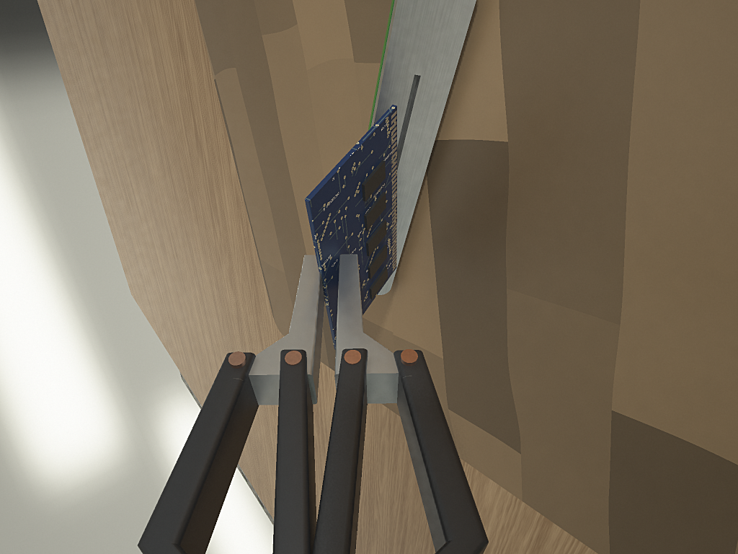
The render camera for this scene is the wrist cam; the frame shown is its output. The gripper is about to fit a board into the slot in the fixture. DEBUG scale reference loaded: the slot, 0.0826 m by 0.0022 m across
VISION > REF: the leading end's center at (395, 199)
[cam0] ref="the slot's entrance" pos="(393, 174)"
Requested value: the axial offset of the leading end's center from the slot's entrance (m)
0.016 m
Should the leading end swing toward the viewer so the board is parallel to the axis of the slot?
No
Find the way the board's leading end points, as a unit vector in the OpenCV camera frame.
[0.52, -0.70, 0.49]
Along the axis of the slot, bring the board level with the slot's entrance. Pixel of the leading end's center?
(393, 175)
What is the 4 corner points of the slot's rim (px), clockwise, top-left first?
(413, 78), (419, 79), (378, 247), (373, 246)
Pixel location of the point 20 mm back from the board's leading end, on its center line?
(368, 233)
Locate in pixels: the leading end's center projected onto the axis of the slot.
(395, 198)
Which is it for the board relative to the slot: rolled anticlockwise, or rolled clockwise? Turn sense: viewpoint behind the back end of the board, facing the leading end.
Anticlockwise
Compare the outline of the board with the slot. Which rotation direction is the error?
Counterclockwise
